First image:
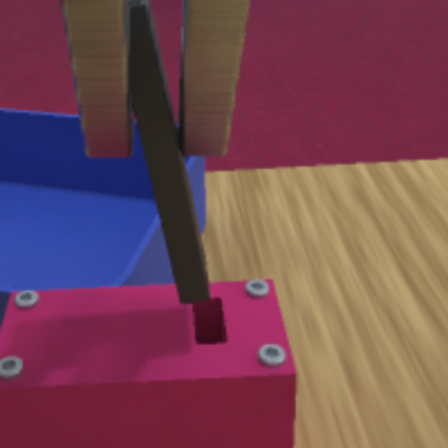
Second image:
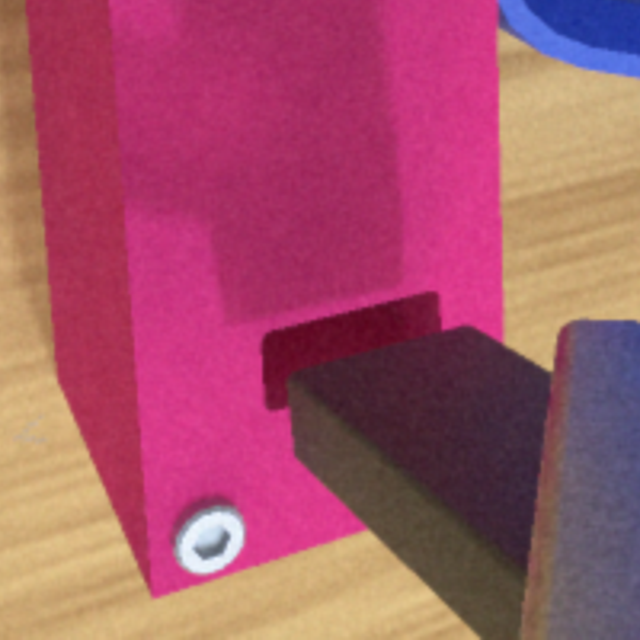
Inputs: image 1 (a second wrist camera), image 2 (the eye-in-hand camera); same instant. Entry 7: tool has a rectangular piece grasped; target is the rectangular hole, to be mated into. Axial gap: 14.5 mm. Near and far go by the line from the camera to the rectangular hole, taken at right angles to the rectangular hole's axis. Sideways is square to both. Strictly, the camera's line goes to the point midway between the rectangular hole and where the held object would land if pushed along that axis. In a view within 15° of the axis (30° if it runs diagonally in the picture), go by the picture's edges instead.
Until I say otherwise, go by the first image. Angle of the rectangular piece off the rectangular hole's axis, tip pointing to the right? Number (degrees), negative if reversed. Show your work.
Tip at [194, 283]
50 mm back along its center line: [155, 111]
If it were straight, that would be at [189, 109]
The difference has a component of 34.4 px to the left
At about 4.22 px/mm, that's 34.4 / 4.22 = 8.2 mm
Its rear end leans asin(8.2 / 50) = 9° that way, so its tip points to the right
Answer: 9
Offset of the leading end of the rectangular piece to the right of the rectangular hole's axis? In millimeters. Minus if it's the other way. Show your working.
Tip at [194, 283], rectangular hole at [209, 320]
Gap along the axis ≈ 14.5 mm
Pushed straight in, it lands at [195, 327]
Its miss has a component of 13.6 px to the left
Scale that way ≈ 3.64 px/mm
Offset = 13.6 / 3.64 = 3.7 mm
Answer: -3.7
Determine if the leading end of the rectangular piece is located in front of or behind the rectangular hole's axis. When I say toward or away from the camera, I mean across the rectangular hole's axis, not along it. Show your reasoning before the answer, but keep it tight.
The first image: tip at [194, 283], rectangular hole at [209, 320]
The second image: tip at [382, 386], rectangular hole at [354, 349]
Let g be the gap along the axis, d the offset away from the first image's camera, and s the offset to the right in the first image
s ≈ -3.7 mm
In the first image it looks 9.2 mm out along the axis: 0.76 g + 0.65 d + 0.01 s = 9.2
In the second image it looks -0.2 mm across the axis (right is positive): 0.82 d - 0.57 s = -0.2
Solving: g = 14.6 mm, d = -2.8 mm
Answer: in front
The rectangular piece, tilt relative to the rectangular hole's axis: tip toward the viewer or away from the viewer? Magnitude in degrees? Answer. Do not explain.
toward, 1°
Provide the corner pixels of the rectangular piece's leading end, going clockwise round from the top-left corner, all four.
[182, 267], [203, 263], [207, 301], [184, 305]
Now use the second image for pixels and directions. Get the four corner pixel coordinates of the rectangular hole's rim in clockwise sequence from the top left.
[260, 333], [439, 288], [442, 365], [264, 414]
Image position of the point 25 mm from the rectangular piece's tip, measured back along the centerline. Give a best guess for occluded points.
[505, 479]
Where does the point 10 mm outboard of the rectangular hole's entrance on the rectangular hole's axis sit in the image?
[392, 395]
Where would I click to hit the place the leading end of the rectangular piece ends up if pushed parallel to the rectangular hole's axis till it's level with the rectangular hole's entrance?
[327, 320]
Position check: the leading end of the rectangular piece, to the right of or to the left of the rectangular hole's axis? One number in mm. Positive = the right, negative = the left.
-0.2
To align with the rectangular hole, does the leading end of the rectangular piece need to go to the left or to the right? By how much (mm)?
right, 0.2 mm
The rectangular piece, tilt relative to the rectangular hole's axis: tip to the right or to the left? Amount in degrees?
left, 6°
